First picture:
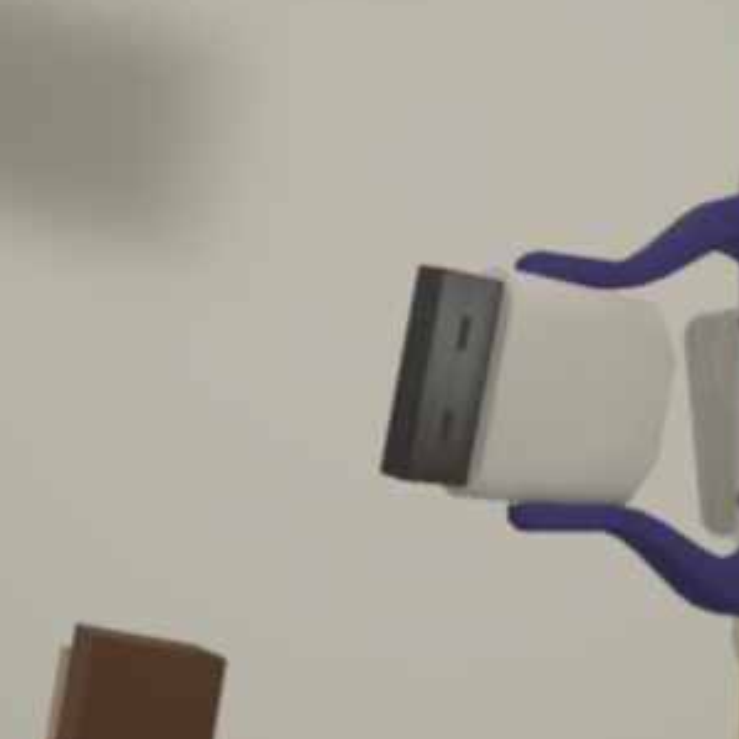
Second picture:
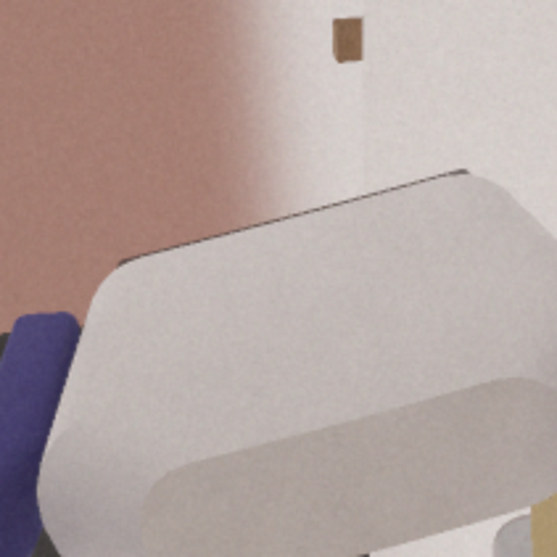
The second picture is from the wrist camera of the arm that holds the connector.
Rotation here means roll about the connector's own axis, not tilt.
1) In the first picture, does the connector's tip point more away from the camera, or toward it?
toward
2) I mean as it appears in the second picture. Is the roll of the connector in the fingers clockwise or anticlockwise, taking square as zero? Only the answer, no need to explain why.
anticlockwise
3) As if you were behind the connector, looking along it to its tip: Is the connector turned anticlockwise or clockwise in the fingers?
anticlockwise
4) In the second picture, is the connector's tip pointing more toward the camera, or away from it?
away
